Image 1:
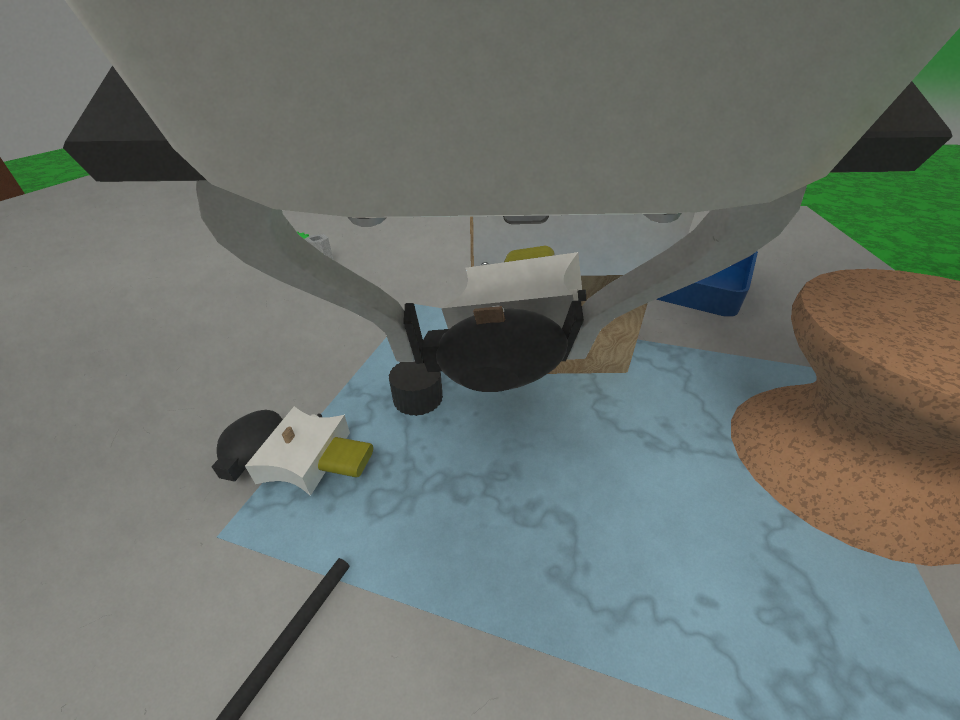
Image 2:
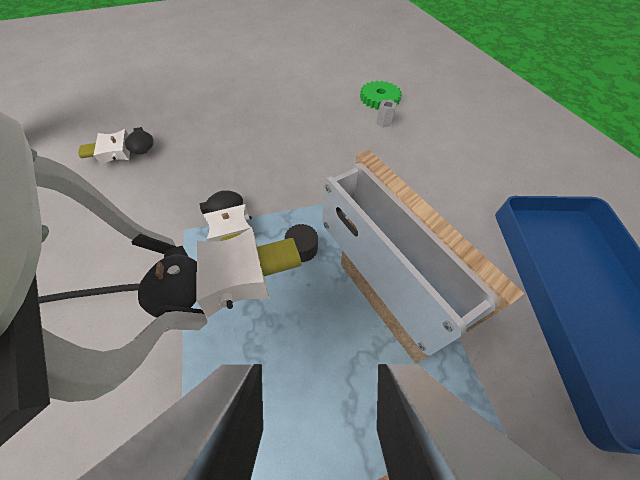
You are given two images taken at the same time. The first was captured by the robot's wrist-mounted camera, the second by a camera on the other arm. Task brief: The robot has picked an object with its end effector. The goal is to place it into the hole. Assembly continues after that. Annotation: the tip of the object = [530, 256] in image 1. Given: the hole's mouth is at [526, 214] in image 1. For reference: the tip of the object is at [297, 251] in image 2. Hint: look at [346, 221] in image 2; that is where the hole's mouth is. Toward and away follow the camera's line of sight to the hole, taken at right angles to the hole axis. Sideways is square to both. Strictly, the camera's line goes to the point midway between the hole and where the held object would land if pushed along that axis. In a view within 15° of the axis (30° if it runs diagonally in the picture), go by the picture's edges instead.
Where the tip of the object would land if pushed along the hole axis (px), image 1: [522, 227]
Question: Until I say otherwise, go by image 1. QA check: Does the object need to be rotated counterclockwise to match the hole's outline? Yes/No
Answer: No
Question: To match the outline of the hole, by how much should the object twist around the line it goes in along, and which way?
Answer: Clockwise, 14°.
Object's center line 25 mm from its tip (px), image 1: [520, 285]
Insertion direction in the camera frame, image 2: [0.84, -0.44, 0.30]
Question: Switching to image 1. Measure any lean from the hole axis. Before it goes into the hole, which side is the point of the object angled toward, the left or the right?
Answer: It's angled toward the right.
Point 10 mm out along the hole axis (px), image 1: [528, 222]
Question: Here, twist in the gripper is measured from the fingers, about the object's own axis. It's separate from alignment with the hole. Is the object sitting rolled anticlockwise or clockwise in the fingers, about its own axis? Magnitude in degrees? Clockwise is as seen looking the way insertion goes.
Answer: Anticlockwise, 14°
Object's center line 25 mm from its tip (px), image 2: [250, 263]
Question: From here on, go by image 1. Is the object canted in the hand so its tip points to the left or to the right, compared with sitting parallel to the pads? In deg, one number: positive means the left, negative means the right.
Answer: -15
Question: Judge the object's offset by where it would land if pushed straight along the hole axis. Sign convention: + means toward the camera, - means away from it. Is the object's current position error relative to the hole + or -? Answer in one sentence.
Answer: The error is -.
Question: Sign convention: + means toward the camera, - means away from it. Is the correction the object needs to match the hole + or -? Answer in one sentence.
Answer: The correction is +.
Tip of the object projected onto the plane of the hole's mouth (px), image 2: [344, 226]
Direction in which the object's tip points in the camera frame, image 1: [0.24, -0.62, 0.75]
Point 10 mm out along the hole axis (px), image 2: [331, 229]
